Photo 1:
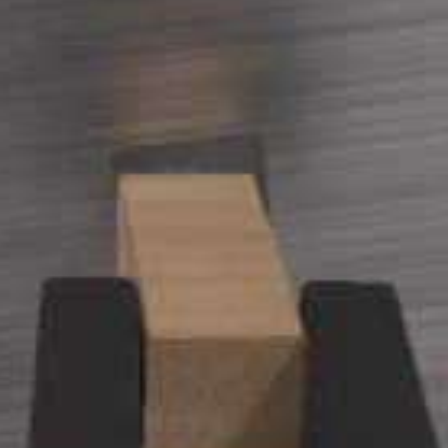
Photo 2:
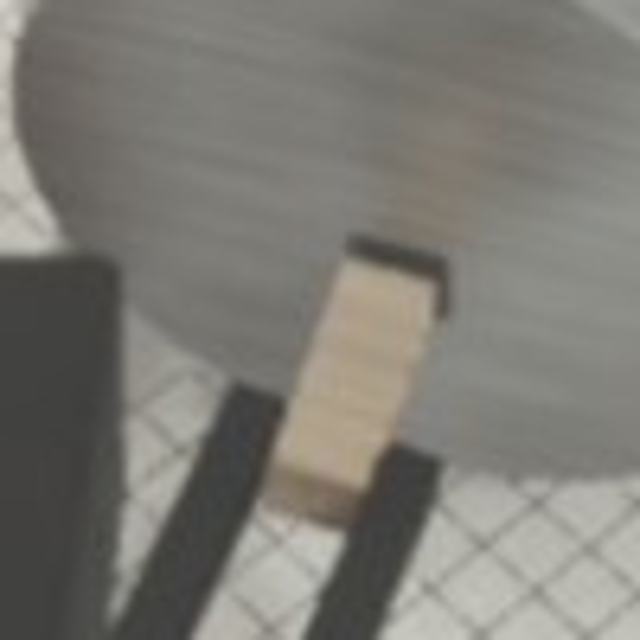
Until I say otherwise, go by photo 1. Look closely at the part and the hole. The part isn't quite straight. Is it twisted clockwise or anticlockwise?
clockwise

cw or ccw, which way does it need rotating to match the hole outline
ccw

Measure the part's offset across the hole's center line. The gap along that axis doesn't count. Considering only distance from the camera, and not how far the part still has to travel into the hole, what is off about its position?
It is too far from the camera

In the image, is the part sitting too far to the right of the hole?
No

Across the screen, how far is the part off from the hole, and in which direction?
0.9 mm to the left

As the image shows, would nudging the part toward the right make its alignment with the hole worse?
No

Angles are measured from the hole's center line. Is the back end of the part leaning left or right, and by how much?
Right, 2°
